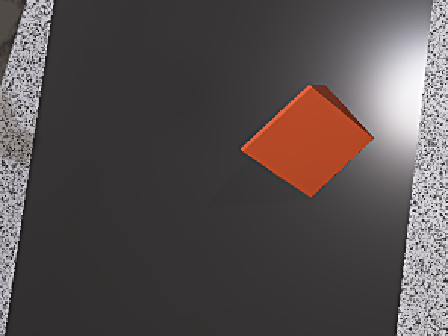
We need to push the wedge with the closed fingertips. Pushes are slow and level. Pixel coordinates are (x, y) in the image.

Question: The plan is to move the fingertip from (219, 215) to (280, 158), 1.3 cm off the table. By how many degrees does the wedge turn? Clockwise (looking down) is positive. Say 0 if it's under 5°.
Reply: 0
